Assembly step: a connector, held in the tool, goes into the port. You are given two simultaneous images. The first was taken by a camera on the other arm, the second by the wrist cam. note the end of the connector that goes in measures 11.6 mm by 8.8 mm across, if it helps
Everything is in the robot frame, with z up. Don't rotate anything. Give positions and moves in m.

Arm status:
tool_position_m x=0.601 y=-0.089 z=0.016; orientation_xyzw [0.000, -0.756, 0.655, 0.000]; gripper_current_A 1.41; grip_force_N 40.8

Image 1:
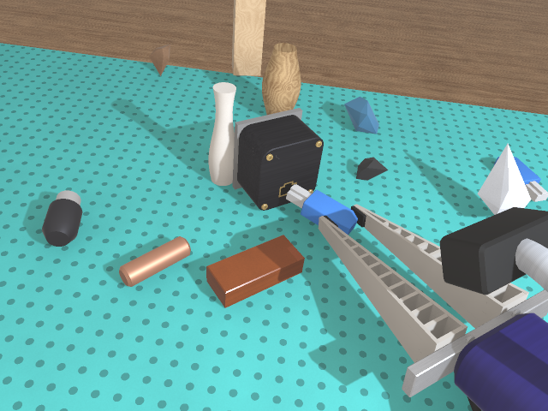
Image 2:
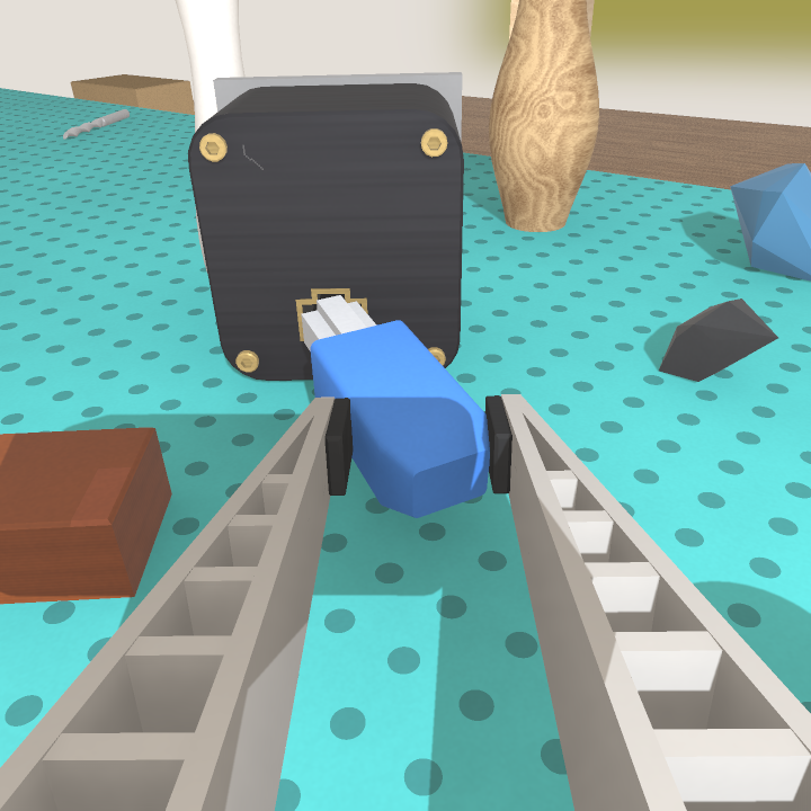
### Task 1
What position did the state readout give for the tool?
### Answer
x=0.601 y=-0.089 z=0.016
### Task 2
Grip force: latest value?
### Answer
40.8 N
